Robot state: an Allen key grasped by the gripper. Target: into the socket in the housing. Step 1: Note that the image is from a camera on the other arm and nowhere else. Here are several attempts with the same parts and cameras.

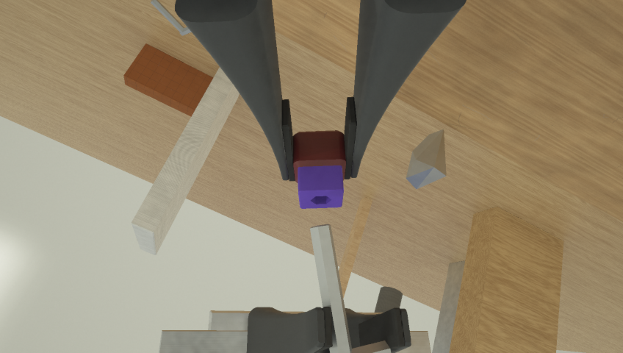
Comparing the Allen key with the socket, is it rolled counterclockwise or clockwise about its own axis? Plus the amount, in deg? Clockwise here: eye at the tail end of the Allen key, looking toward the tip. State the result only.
Clockwise, 14°
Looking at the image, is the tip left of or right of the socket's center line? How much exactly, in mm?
Left, 0.6 mm
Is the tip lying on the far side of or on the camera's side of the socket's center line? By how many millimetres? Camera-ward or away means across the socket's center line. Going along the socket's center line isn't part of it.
Camera's side, 4.7 mm
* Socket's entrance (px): (321, 200)
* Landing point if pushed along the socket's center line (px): (318, 194)
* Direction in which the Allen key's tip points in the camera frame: [-0.16, -0.97, 0.17]

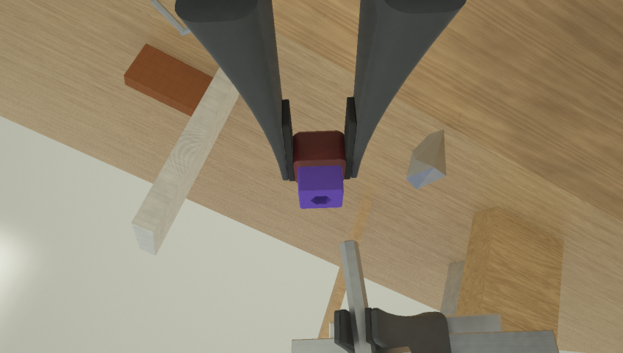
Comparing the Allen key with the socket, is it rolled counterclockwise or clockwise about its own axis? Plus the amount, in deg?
Counterclockwise, 2°
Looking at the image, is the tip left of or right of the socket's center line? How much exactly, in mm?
Right, 9.0 mm
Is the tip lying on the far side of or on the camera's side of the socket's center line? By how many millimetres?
Far side, 22.2 mm
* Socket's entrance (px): (321, 200)
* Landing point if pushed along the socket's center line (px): (346, 222)
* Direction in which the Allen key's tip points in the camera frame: [-0.11, -0.90, 0.42]

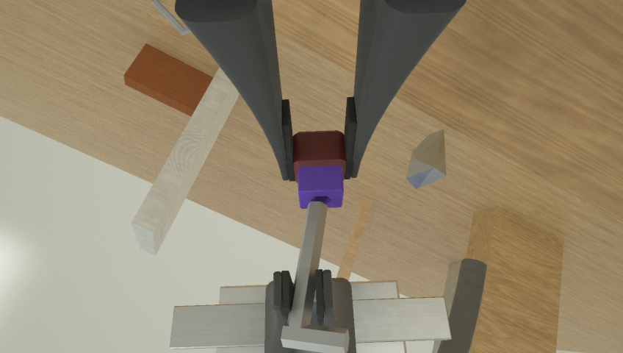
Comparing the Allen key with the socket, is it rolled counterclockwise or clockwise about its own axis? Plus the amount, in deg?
Counterclockwise, 14°
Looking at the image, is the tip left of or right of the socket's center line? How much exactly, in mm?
Left, 1.1 mm
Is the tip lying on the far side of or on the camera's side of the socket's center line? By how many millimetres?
Camera's side, 1.4 mm
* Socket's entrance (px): (321, 200)
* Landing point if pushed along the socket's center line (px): (317, 198)
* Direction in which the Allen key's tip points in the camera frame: [0.16, -0.87, 0.47]

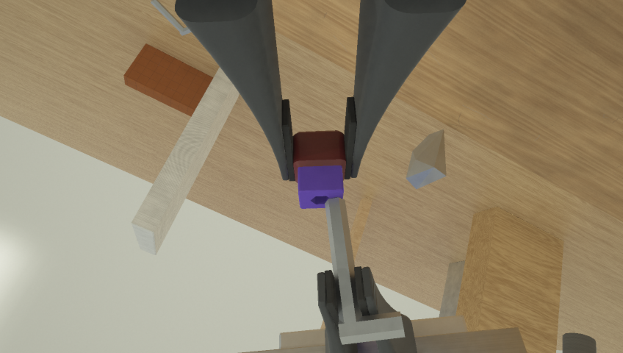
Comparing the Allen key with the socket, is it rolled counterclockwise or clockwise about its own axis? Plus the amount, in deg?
Counterclockwise, 11°
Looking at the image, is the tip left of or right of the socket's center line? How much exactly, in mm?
Right, 4.7 mm
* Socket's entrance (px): (321, 200)
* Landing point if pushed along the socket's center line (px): (334, 199)
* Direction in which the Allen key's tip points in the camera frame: [-0.09, -0.88, 0.47]

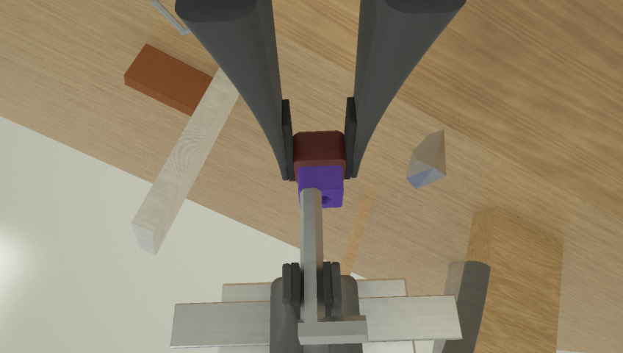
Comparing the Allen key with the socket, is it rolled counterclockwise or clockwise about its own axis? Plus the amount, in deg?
Counterclockwise, 9°
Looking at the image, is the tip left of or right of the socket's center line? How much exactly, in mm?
Left, 3.3 mm
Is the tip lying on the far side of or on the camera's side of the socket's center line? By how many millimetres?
Camera's side, 9.7 mm
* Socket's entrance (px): (321, 200)
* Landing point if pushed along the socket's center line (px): (310, 188)
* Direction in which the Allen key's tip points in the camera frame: [-0.01, -0.90, 0.45]

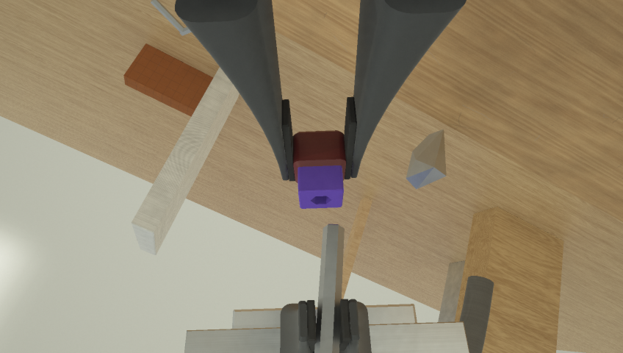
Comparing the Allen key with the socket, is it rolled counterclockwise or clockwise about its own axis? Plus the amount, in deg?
Counterclockwise, 6°
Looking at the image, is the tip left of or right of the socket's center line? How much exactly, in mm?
Right, 3.8 mm
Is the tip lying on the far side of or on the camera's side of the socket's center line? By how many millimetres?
Camera's side, 0.6 mm
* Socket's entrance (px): (321, 200)
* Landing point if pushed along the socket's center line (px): (332, 199)
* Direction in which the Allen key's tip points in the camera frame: [0.08, -0.88, 0.47]

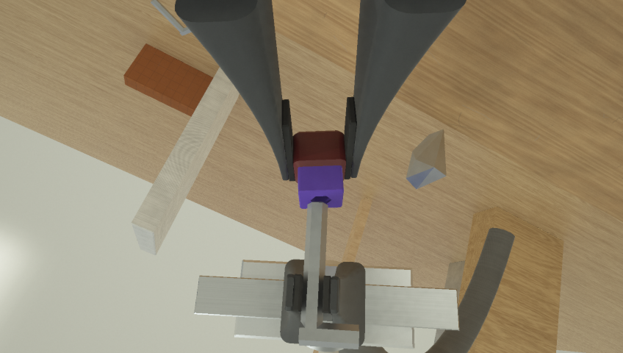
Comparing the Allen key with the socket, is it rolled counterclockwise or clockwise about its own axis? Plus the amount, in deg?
Counterclockwise, 3°
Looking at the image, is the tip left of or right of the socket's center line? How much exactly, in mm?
Left, 1.2 mm
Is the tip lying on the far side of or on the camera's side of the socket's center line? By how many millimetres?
Far side, 1.0 mm
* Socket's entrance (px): (321, 200)
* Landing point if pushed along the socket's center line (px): (317, 201)
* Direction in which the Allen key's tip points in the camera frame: [0.06, -0.95, 0.32]

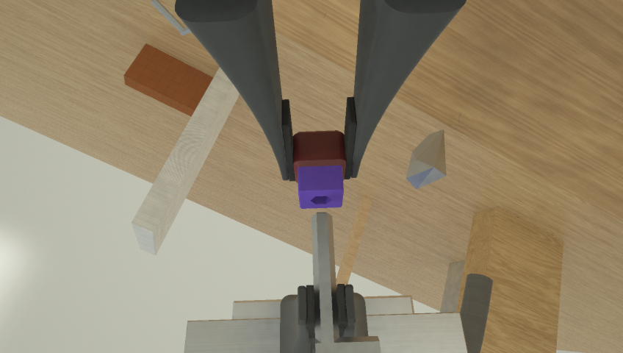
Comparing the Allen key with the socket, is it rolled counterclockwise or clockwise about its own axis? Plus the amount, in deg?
0°
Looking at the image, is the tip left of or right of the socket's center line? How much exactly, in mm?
0.0 mm
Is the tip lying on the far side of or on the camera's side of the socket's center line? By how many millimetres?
0.0 mm
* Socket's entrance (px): (321, 200)
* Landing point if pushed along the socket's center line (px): (321, 200)
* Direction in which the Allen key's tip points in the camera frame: [-0.03, -0.88, 0.47]
